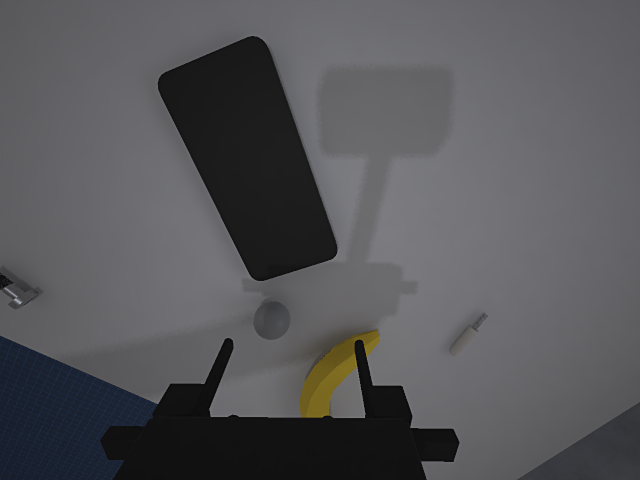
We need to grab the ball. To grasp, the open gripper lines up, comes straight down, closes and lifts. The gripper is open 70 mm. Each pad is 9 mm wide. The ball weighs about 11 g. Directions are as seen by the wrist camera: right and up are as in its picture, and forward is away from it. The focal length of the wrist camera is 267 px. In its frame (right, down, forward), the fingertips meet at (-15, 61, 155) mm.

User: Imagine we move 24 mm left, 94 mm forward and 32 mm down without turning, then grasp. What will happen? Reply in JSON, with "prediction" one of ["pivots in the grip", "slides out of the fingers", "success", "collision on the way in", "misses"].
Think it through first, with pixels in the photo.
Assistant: Open fingertips: (240, 338) and (315, 339)
Their height above the table: 13 mm
Way in: clear.
Between the pads: nothing. They close 2 mm to the side of it.
Answer: {"prediction": "misses"}

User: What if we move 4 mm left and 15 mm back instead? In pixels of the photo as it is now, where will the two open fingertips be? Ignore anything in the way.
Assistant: (216, 355) and (349, 356)

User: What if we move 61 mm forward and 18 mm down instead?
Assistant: (258, 336) and (344, 337)

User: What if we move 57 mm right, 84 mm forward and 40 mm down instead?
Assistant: (327, 351) and (405, 352)

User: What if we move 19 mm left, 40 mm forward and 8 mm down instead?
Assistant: (225, 333) and (321, 334)
